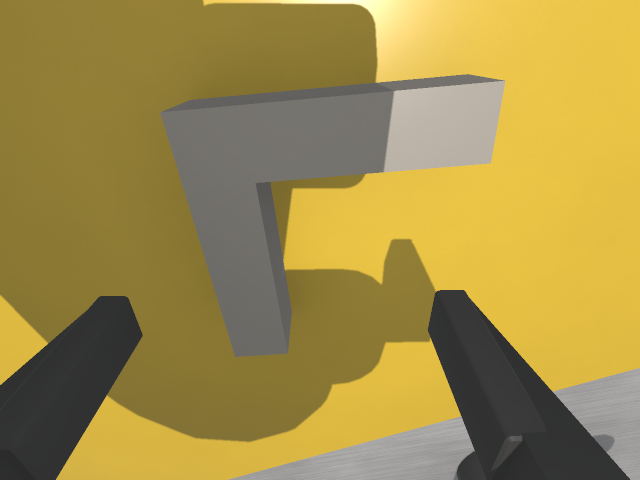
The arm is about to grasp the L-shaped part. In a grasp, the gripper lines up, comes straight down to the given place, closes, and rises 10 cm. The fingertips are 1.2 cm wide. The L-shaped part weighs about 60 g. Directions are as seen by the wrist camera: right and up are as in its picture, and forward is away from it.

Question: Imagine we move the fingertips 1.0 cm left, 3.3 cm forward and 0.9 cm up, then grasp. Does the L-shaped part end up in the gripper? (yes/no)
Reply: yes

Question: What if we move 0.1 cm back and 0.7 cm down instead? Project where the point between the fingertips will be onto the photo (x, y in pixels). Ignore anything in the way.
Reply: (283, 339)

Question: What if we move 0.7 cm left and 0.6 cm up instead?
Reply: (255, 291)

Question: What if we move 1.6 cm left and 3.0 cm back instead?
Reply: (169, 353)
